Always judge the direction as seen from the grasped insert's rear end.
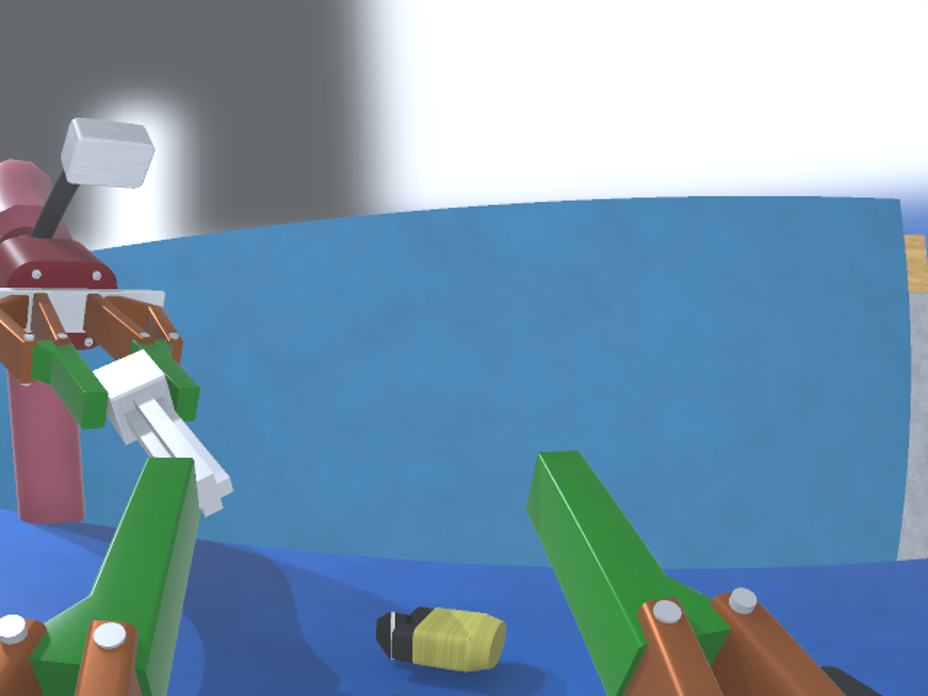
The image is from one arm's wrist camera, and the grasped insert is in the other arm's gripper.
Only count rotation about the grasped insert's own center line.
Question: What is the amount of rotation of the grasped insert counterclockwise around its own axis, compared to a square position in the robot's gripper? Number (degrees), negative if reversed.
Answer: -24
